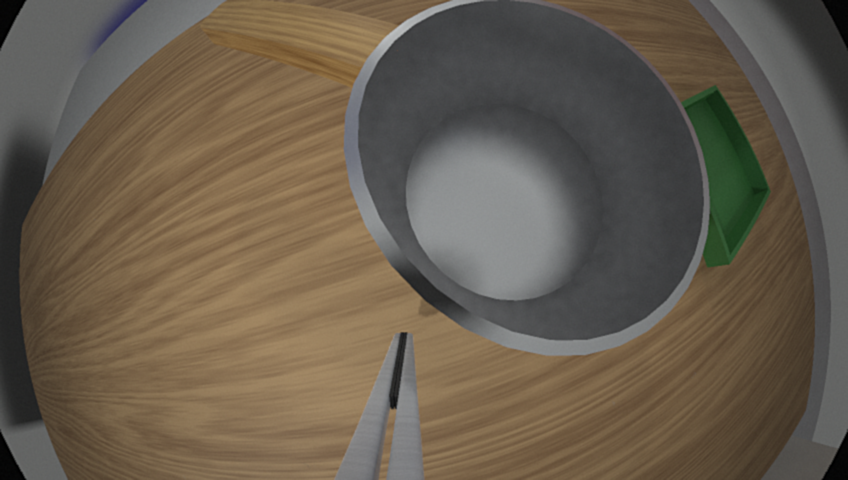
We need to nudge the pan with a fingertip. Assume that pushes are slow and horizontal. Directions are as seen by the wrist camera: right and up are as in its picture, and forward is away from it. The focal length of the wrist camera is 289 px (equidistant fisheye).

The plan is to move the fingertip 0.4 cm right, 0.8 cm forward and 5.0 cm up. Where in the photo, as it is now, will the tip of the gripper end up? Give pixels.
[415, 209]

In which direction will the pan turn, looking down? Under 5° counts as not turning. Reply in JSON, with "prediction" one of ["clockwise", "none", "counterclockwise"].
{"prediction": "clockwise"}
